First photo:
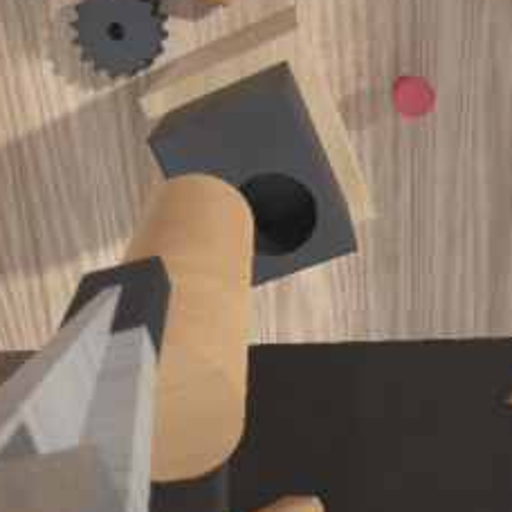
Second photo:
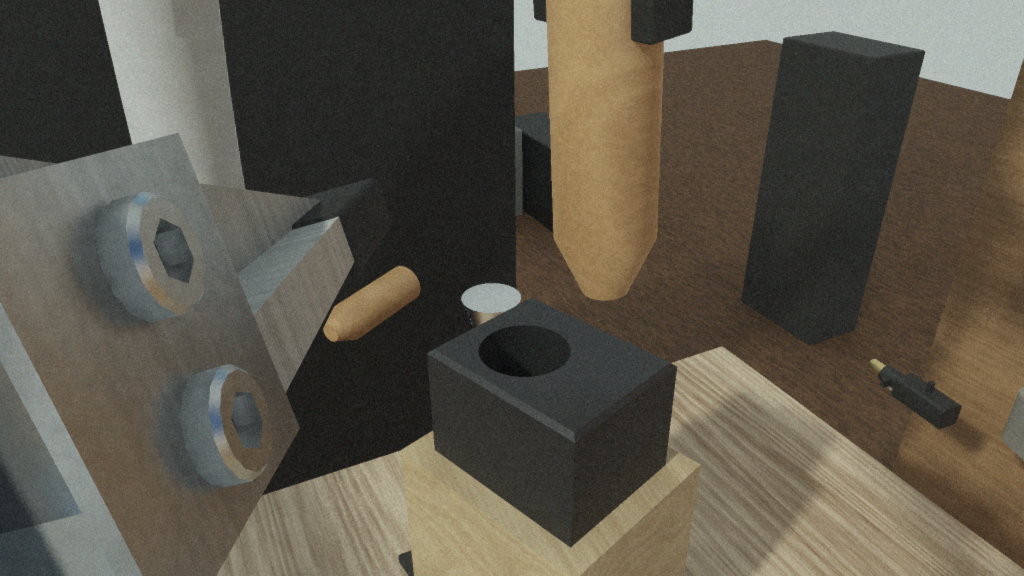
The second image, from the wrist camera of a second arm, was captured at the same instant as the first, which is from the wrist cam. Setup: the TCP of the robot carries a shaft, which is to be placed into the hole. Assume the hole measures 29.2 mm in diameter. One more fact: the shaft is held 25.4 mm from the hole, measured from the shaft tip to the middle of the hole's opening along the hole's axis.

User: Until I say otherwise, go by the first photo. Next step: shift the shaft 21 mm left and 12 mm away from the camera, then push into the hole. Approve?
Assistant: Not yet. That move goes the wrong way. Tilt the shaft's back end 2 degrees left and 3 degrees towards the camera, pivoting on its tip. Move the shaft 21 mm right and 12 mm away from the camera. Then push it straight in.
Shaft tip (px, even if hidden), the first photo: (203, 198)
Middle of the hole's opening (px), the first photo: (272, 215)
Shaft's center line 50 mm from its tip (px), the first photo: (181, 295)
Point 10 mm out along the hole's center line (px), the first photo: (271, 227)
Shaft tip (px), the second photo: (604, 289)
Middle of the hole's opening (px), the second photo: (524, 349)
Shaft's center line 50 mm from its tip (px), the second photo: (605, 119)
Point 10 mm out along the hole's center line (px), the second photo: (524, 322)
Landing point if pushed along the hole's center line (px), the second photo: (600, 361)
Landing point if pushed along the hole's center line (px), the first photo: (213, 170)
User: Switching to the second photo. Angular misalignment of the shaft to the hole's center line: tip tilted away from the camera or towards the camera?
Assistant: Towards
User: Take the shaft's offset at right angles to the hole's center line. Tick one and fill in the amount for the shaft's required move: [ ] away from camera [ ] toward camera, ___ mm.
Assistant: Away from camera, 5 mm
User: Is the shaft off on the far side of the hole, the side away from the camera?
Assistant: No
